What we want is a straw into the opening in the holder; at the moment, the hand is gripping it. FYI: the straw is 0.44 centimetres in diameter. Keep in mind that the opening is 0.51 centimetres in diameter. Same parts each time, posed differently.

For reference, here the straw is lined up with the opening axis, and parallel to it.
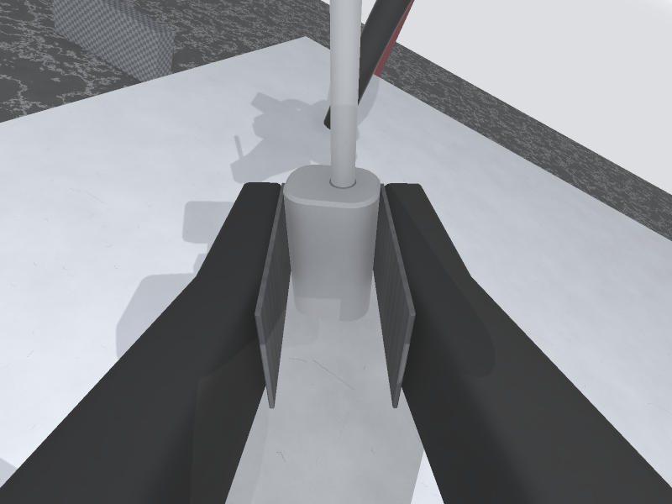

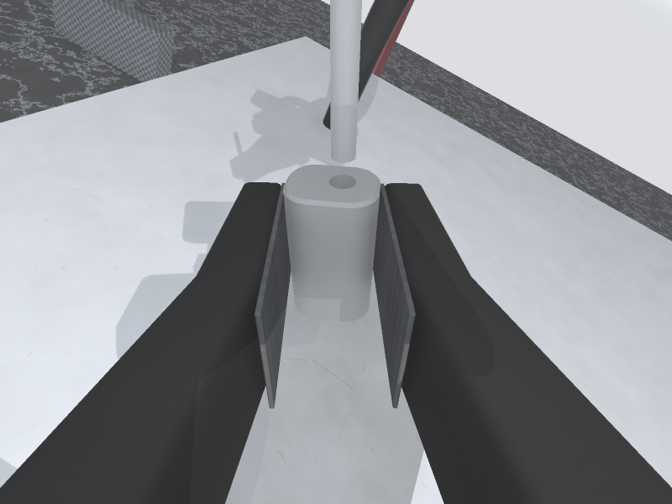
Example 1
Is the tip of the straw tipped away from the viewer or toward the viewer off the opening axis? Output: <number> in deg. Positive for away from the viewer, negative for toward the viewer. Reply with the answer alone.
0.0
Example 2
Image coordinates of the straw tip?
[343, 156]
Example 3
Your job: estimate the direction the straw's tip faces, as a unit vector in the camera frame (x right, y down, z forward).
[0.00, 0.75, 0.66]

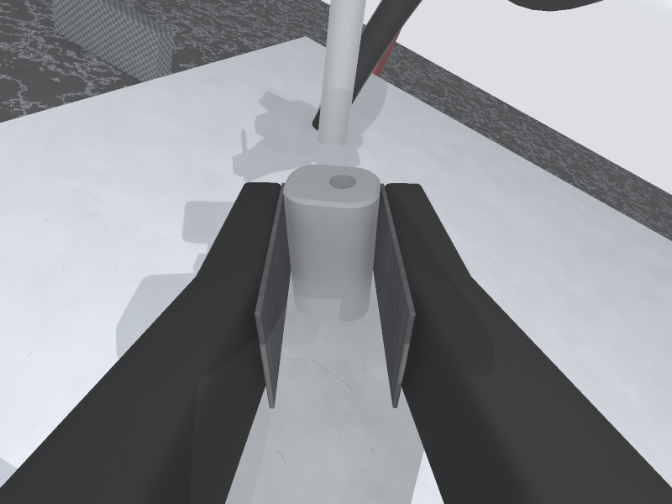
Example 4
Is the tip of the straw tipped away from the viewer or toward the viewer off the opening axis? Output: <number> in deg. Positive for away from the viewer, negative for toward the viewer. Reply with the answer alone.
-3.1
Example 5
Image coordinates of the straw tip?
[331, 140]
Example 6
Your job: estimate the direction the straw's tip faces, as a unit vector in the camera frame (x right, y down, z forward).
[-0.12, 0.78, 0.62]

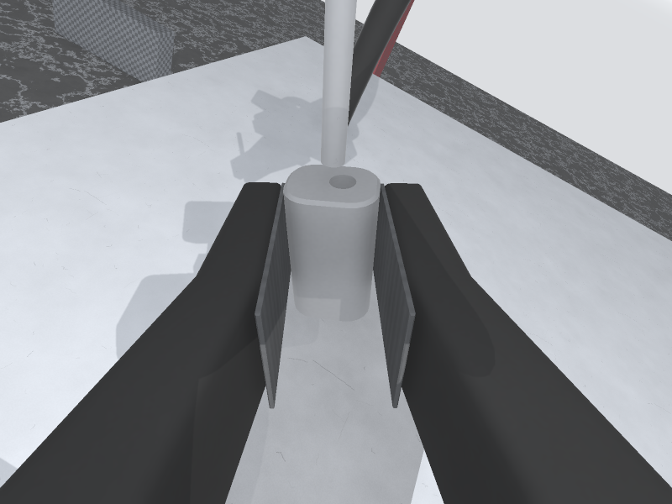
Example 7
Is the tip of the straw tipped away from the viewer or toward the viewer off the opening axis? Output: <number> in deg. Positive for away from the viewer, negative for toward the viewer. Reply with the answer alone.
-0.6
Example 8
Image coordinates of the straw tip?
[332, 161]
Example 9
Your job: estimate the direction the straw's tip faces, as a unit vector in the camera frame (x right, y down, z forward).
[-0.05, 0.76, 0.65]

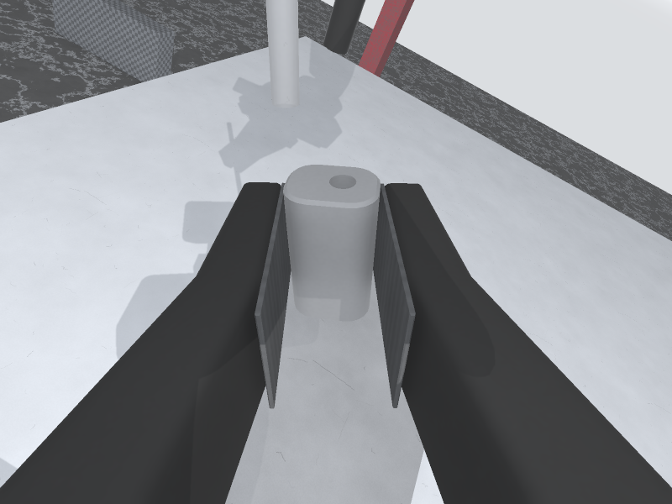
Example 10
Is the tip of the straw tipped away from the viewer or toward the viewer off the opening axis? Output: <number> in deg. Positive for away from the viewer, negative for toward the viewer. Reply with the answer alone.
-3.4
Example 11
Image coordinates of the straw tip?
[285, 103]
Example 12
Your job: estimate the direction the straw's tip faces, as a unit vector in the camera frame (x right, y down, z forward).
[-0.04, 0.79, 0.61]

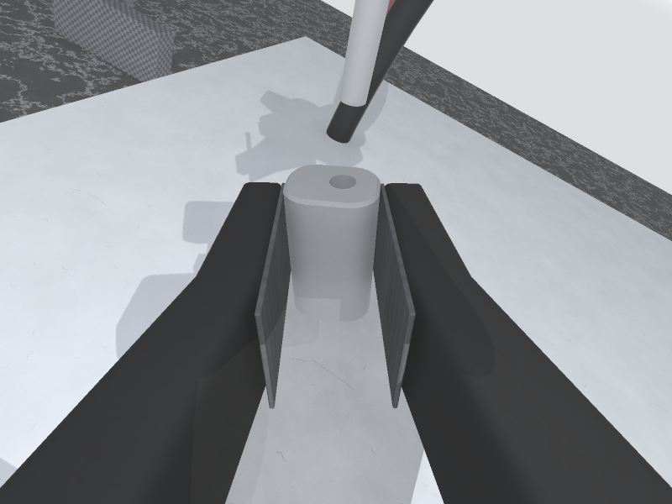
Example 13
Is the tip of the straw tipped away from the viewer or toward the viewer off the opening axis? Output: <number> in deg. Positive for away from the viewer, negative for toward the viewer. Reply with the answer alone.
6.3
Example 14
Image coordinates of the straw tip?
[352, 99]
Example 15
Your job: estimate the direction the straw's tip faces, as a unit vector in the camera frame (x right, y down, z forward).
[-0.16, 0.66, 0.73]

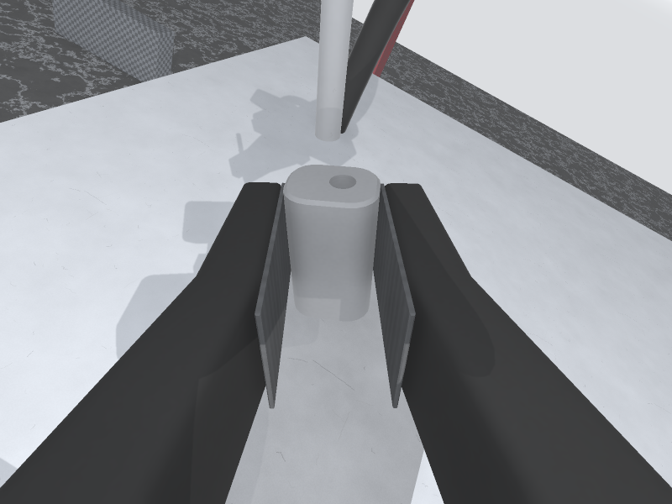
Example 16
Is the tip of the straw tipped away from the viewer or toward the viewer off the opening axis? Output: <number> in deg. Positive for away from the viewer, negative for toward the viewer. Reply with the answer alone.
5.1
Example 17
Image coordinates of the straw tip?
[327, 134]
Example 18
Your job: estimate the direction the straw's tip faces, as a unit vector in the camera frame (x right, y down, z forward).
[-0.08, 0.69, 0.72]

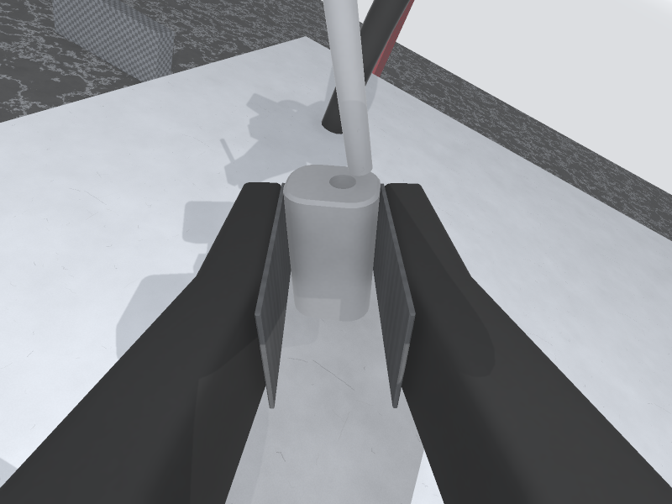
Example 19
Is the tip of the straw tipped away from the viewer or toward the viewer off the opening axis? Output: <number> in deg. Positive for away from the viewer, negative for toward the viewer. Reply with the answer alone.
7.1
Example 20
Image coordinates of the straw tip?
[360, 168]
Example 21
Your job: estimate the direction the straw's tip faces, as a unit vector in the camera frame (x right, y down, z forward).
[0.14, 0.66, 0.74]
